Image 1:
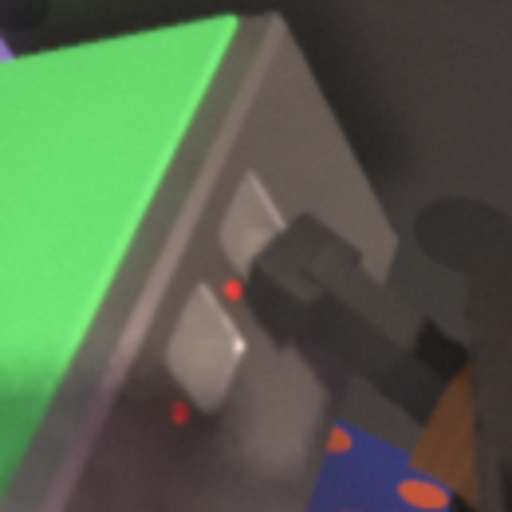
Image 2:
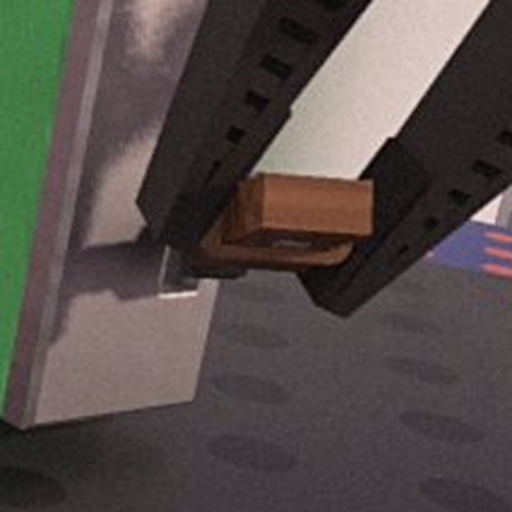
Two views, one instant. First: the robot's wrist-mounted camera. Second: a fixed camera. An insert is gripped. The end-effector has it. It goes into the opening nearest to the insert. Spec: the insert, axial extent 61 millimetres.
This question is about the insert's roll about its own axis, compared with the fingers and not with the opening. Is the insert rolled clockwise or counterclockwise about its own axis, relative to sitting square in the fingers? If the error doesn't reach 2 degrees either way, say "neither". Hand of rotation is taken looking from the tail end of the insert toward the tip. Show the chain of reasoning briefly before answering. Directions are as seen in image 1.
Across its tip, its midline runs from [247, 280] to [299, 232]
Square in the fingers, that would run from [248, 275] to [297, 237]
So it's rolled about 14° counterclockwise
Answer: counterclockwise
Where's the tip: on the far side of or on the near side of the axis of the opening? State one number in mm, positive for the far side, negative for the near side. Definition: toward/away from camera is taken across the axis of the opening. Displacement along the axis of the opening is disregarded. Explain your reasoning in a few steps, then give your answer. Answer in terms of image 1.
Image 1: tip at [273, 256], opening at [254, 235]
Image 2: tip at [207, 250], opening at [185, 265]
Let g be the gap along the axis, d the offset away from image 1's camera, and s the offset downward in image 1
s ≈ 2.7 mm
In image 1 it looks 2.0 mm out along the axis: 0.85 g + 0.53 d - 0.01 s = 2.0
In image 2 it looks -4.0 mm across the axis (down is positive): 0.89 d - 0.45 s = -4.0
Solving: g = 4.3 mm, d = -3.1 mm
Answer: -3.1
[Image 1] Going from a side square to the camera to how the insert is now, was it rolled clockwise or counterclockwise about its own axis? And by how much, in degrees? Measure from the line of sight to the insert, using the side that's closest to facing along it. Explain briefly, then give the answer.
Across its tip, its midline runs from [247, 280] to [299, 232]
Square to the camera, that would run from [248, 288] to [298, 223]
So it's rolled about 30° clockwise
Answer: clockwise, 30 degrees
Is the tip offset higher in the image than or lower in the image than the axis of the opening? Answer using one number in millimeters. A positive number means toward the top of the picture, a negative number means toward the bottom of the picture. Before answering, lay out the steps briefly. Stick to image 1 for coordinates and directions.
Tip at [273, 256], opening at [254, 235]
Gap along the axis ≈ 4.3 mm
Pushed straight in, it lands at [243, 258]
Its miss has a component of 22.1 px toward the bottom of the picture
Scale that way ≈ 8.23 px/mm
Offset = 22.1 / 8.23 = 2.7 mm
Answer: -2.7
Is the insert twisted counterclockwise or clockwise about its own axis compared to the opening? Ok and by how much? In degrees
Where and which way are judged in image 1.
clockwise, 3 degrees
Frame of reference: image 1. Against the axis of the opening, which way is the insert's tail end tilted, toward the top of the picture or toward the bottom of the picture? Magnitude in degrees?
down, 40 degrees
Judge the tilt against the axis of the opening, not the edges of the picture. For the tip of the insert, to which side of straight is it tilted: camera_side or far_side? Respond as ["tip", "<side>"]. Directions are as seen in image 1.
["tip", "camera_side"]
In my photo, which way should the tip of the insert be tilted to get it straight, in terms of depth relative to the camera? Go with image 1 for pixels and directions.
Away from the camera
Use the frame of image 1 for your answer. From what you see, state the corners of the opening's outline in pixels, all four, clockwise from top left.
[249, 171], [286, 233], [260, 298], [220, 237]
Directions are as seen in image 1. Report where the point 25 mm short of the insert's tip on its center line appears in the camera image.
[438, 384]
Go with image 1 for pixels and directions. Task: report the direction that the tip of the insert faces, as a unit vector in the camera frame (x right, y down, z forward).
[-0.76, -0.61, 0.22]
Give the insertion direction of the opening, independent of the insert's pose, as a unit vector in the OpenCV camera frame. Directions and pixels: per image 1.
[-0.86, 0.02, 0.52]
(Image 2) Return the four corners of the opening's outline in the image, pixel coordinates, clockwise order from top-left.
[170, 237], [211, 235], [199, 292], [158, 295]
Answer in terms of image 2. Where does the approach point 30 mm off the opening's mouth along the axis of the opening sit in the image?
[312, 319]
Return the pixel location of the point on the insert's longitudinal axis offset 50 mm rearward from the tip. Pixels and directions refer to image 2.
[294, 213]
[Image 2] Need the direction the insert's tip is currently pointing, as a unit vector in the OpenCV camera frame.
[-0.14, 0.03, 0.99]
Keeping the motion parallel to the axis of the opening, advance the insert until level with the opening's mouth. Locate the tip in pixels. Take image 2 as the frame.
[190, 243]
